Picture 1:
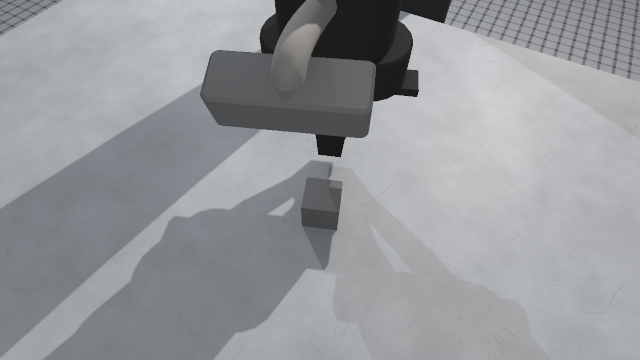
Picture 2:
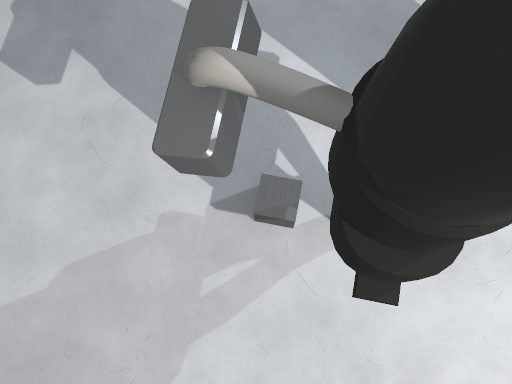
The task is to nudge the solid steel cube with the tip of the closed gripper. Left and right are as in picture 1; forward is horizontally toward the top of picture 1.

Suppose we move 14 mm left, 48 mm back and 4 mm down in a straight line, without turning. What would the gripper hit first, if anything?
The solid steel cube
